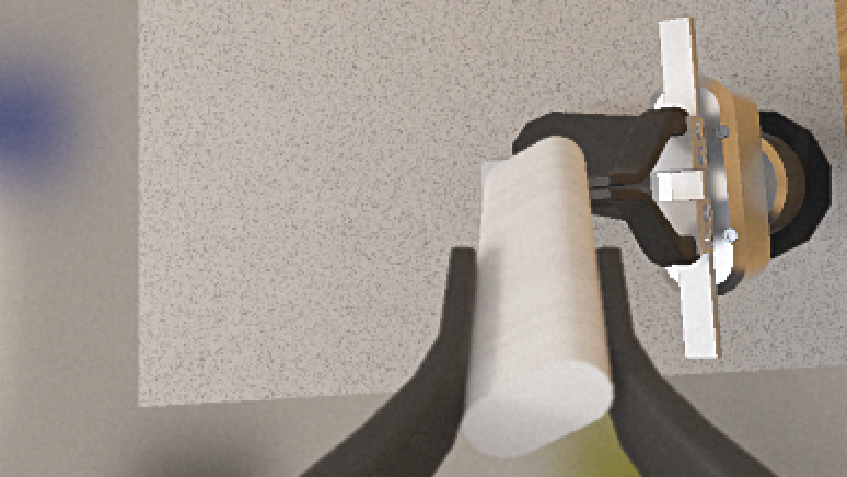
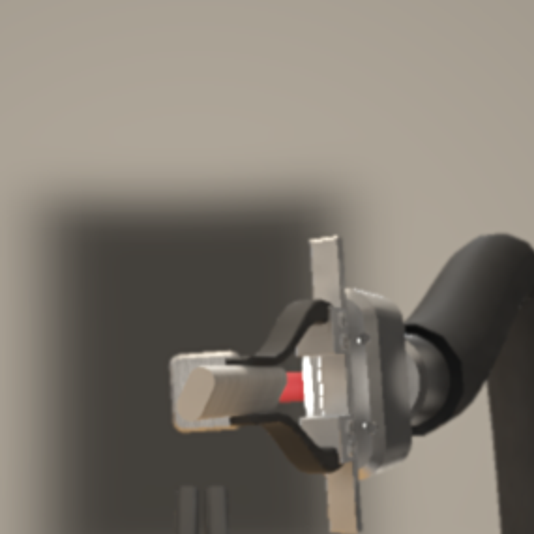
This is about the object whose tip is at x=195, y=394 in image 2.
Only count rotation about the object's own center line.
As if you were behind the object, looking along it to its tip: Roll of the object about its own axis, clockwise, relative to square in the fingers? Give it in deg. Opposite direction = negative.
-32

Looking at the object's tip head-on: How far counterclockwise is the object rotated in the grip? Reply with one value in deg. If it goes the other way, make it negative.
-32

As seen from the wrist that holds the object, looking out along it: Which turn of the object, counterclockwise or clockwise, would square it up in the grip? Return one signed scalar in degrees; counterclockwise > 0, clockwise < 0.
-32
